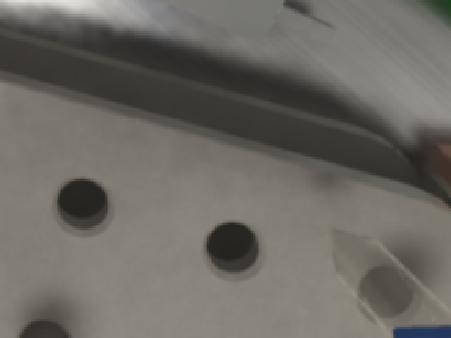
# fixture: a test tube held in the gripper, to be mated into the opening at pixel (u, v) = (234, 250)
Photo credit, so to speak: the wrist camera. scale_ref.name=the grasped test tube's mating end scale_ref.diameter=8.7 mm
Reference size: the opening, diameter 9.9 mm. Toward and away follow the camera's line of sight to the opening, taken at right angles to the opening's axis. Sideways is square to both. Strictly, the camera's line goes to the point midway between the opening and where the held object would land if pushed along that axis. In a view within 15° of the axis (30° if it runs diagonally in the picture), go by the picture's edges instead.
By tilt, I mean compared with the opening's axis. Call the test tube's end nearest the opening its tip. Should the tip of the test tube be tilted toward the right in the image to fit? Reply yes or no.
yes

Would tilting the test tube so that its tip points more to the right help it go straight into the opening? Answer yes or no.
yes

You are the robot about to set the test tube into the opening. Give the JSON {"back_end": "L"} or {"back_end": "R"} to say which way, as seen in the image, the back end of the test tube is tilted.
{"back_end": "R"}

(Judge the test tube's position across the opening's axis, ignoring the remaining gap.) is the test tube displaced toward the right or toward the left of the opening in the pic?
toward the right

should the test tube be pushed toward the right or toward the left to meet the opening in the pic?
toward the left

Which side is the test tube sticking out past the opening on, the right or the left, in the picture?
right

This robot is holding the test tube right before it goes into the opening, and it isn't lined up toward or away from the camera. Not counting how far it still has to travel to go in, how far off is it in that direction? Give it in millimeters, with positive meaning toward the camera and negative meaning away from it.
+4.1 mm

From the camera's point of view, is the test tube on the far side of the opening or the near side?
The near side
